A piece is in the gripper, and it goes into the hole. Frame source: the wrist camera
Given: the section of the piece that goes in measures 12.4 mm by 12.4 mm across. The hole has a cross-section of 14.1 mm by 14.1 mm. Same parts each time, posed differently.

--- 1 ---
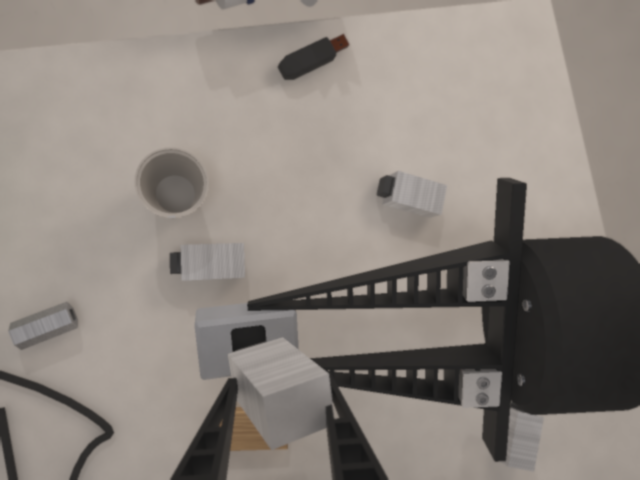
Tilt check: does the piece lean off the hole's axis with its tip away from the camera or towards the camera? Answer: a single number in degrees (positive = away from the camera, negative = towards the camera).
+5
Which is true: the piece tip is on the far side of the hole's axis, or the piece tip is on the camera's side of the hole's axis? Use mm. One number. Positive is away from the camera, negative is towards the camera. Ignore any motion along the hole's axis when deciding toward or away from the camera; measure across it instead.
-8
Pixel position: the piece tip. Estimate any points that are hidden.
(253, 360)
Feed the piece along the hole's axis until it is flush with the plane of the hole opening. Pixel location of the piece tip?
(248, 325)

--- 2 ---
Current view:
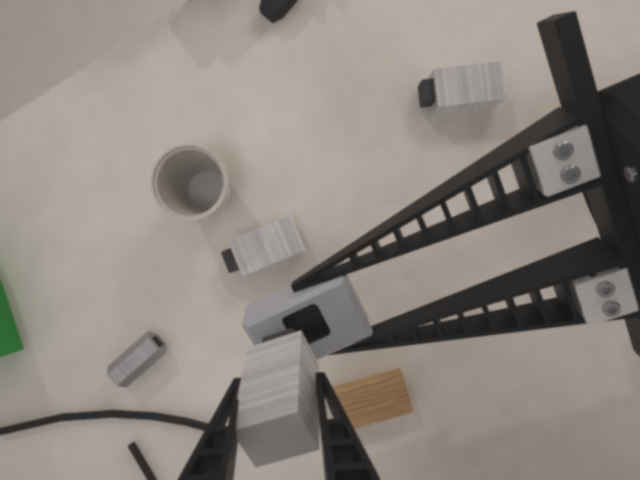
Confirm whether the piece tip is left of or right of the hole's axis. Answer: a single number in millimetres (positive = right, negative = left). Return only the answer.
-8
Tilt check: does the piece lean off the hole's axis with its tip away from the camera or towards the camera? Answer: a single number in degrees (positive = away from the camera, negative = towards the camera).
-10
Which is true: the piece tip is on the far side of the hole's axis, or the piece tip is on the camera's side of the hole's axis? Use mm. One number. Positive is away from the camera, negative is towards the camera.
+3
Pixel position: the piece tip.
(284, 344)
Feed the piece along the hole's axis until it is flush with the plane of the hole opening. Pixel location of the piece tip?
(284, 334)

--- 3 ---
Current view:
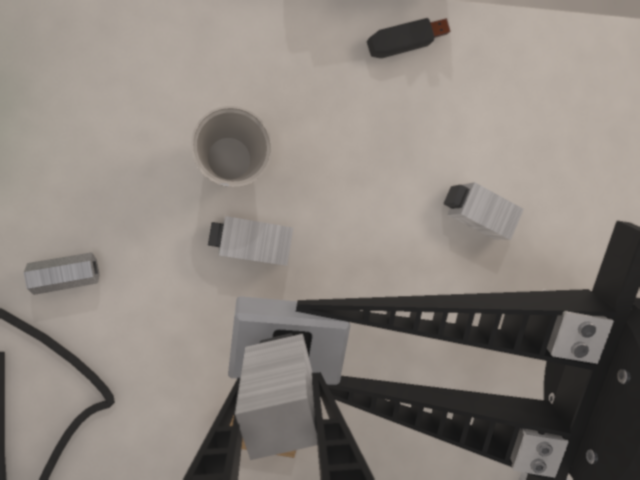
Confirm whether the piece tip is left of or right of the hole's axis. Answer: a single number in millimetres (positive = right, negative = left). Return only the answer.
-4
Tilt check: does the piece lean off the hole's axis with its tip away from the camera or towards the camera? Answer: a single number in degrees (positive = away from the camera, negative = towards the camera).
0
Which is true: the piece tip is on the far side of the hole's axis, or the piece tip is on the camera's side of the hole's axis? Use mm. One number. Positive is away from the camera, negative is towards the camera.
-1
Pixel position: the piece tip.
(279, 350)
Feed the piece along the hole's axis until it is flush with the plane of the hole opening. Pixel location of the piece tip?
(279, 346)

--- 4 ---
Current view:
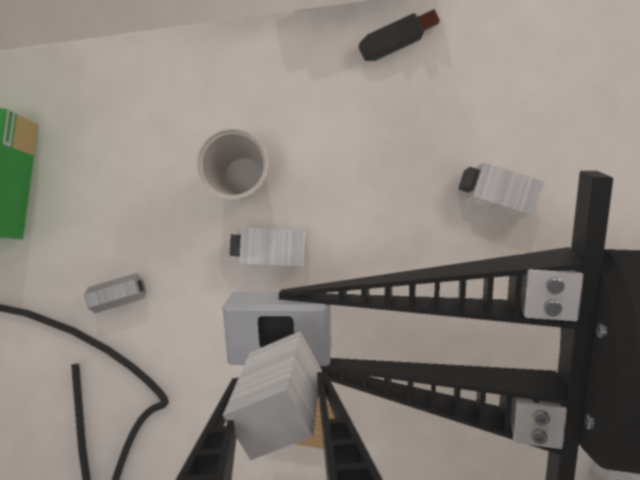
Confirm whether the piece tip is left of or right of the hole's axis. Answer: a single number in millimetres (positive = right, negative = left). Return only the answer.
+6
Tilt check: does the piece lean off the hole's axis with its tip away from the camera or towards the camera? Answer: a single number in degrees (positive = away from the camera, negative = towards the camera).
0
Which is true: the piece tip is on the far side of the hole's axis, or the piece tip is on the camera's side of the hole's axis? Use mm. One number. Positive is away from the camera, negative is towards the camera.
-4
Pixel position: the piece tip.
(287, 352)
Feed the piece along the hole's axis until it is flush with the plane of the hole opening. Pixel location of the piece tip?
(294, 329)
